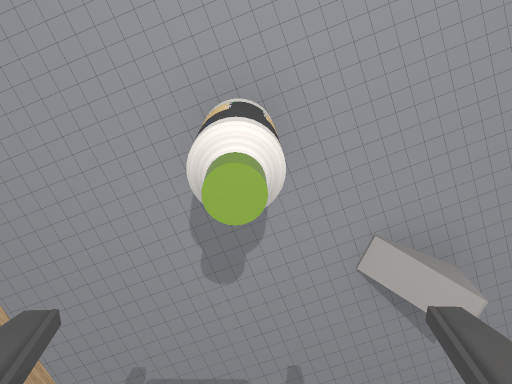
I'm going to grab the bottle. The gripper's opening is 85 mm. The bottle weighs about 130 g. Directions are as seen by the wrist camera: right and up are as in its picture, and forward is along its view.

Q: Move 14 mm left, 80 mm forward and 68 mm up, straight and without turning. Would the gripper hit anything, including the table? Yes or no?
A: No
